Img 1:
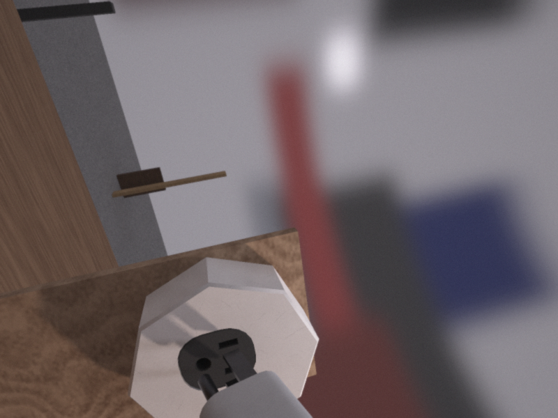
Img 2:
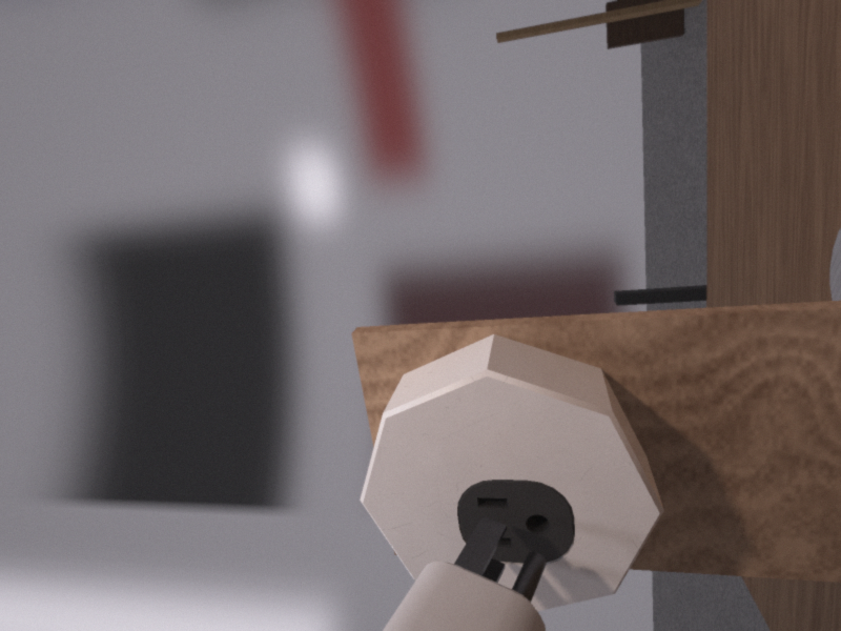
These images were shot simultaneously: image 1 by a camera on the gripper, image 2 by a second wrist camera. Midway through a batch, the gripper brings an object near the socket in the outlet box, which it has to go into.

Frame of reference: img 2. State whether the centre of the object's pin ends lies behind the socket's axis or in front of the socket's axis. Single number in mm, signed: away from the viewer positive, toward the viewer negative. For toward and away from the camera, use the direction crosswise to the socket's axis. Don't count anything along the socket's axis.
1
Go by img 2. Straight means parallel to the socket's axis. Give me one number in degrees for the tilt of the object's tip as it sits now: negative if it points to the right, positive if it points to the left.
-17.8°
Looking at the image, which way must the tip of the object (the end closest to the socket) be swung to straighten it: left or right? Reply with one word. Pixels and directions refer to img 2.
left
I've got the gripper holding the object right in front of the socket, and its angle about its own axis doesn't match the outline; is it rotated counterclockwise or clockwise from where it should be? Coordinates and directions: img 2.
It's rotated 6.9° clockwise from where it should be.
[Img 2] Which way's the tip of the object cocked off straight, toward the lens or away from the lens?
Toward
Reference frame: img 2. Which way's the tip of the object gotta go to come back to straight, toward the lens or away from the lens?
Away
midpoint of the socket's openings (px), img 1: (218,360)
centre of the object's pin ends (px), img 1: (218,372)
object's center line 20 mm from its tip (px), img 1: (242,410)
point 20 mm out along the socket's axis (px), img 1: (222,401)
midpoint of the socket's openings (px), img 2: (514,523)
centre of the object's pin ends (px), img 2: (514,549)
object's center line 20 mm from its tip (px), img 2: (481,615)
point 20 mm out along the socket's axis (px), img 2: (511,588)
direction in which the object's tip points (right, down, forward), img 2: [0.50, -0.35, 0.80]
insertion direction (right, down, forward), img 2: [0.21, -0.35, 0.91]
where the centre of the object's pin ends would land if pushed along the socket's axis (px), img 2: (515,527)
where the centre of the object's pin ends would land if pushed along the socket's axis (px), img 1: (217,358)
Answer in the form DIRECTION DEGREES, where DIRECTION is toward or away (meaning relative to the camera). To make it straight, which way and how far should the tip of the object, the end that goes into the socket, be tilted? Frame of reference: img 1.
toward 2.0
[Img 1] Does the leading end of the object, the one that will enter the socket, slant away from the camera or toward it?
away
